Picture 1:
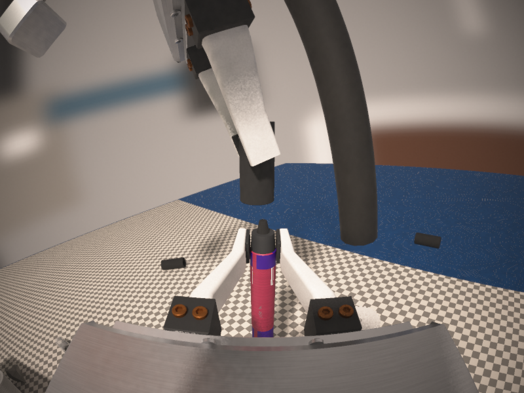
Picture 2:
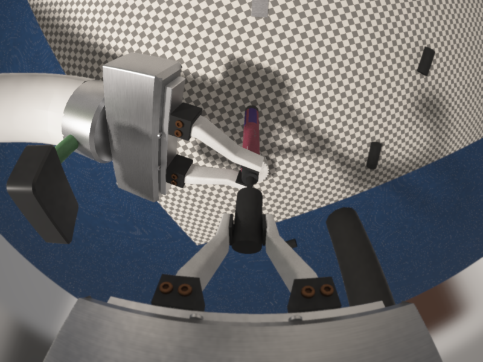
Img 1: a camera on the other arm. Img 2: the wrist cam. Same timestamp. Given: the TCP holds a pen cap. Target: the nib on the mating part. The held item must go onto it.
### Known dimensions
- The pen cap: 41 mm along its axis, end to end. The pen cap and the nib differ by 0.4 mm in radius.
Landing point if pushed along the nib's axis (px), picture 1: (257, 221)
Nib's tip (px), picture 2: (250, 186)
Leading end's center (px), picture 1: (257, 200)
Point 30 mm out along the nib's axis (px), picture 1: (263, 166)
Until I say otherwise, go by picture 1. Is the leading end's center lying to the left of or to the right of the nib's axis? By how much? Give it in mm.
Left, 3.2 mm
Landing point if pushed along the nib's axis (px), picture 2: (250, 183)
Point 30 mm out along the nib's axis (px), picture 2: (249, 219)
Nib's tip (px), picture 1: (263, 220)
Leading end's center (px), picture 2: (249, 195)
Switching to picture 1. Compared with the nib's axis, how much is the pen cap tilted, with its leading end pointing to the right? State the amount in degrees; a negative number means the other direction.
0.0
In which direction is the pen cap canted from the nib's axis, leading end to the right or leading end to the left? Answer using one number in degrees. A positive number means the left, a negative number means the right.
0.0
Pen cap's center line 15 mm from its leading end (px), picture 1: (257, 172)
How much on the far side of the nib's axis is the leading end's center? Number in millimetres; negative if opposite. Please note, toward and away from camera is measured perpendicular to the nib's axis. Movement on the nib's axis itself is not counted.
-0.9
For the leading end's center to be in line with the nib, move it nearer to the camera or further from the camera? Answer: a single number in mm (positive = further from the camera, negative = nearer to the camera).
+0.9
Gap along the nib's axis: 12.0 mm
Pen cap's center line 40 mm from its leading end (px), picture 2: (246, 245)
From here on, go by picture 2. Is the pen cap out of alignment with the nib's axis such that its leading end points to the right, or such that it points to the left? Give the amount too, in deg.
Right, 1.1°
